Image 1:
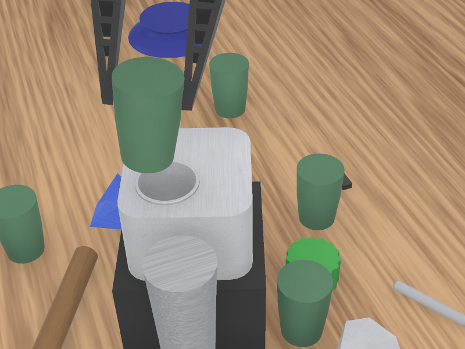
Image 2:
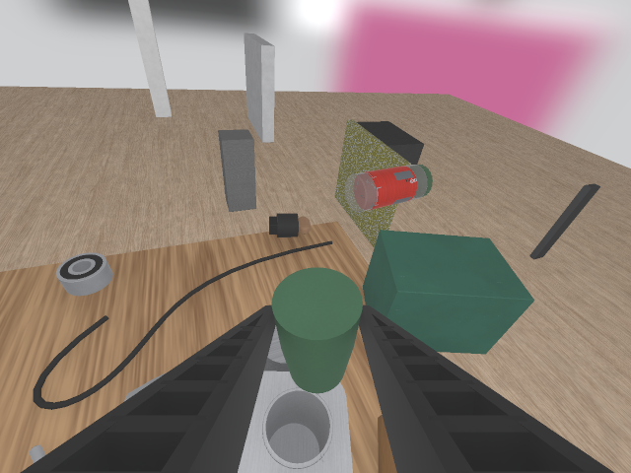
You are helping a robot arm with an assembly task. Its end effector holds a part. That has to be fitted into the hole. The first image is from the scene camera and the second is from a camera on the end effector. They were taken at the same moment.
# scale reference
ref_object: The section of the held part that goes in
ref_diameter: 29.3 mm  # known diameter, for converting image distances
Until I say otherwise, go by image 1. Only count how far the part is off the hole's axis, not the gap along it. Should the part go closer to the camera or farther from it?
Farther
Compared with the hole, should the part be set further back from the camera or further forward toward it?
Further back
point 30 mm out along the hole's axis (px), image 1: (162, 134)
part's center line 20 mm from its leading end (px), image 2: (317, 339)
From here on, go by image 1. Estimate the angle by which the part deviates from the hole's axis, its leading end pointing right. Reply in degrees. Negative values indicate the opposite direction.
-6
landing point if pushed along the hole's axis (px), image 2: (311, 392)
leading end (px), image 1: (147, 155)
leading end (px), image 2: (317, 364)
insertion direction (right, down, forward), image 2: [-0.10, 0.77, 0.63]
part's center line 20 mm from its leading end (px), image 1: (147, 122)
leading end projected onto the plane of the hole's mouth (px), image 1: (153, 200)
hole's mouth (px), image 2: (298, 424)
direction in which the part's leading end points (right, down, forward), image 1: [-0.08, 0.74, 0.66]
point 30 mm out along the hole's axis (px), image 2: (303, 396)
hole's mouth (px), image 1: (167, 180)
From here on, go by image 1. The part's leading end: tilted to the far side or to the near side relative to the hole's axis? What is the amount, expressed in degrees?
far side, 1°
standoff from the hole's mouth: 28.6 mm
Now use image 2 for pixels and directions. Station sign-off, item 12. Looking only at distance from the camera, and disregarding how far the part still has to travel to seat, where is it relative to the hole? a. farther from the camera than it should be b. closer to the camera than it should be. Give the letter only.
a
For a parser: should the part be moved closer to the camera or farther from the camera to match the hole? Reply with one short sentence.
It should be moved closer to the camera.
